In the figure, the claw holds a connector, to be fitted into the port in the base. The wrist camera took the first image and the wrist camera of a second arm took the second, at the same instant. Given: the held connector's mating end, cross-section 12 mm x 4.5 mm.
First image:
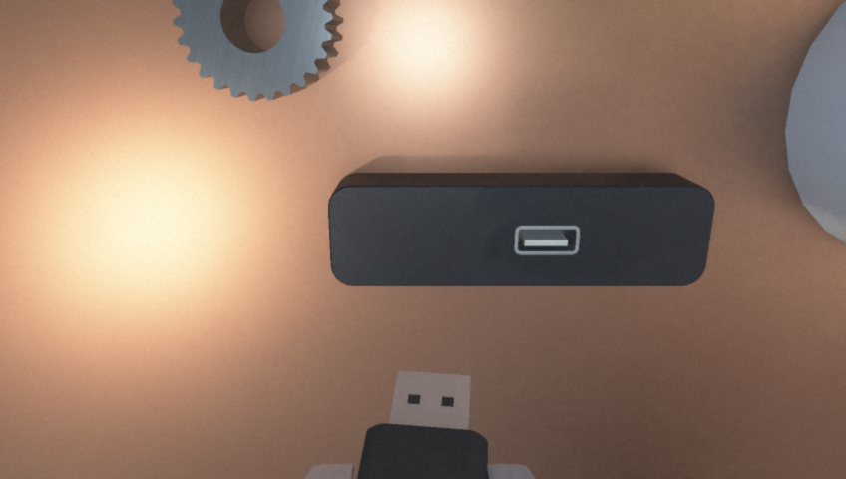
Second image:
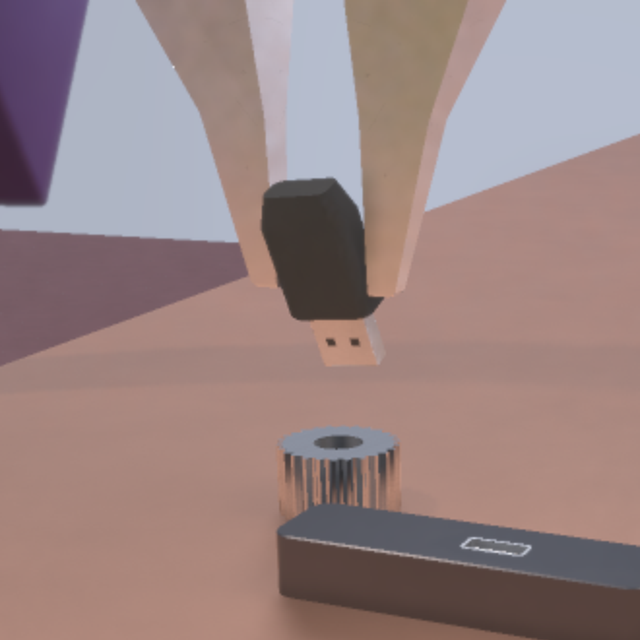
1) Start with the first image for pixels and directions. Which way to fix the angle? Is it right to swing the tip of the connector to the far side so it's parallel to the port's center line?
yes
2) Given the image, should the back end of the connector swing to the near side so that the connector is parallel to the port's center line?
yes
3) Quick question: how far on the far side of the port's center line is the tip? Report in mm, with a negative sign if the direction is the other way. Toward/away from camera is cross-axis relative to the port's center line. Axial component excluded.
+3.8
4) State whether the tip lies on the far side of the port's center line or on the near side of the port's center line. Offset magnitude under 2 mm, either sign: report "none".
far side
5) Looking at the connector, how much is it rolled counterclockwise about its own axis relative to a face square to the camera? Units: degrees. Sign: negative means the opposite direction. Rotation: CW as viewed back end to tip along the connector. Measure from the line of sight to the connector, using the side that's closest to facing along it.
+4.6
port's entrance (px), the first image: (546, 240)
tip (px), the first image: (434, 381)
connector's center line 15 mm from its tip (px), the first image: (425, 461)
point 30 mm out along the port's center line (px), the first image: (579, 291)
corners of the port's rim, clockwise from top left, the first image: (518, 228), (576, 228), (574, 251), (517, 251)
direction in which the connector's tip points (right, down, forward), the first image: [0.10, -0.61, 0.78]
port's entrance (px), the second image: (496, 546)
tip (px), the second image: (355, 360)
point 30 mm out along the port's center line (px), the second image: (497, 408)
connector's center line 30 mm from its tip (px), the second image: (311, 223)
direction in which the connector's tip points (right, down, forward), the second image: [0.21, 0.78, 0.59]
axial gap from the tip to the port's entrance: 40.0 mm
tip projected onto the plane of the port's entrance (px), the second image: (360, 548)
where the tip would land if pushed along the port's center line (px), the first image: (431, 290)
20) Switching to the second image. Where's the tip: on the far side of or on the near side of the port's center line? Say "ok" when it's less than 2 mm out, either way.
ok
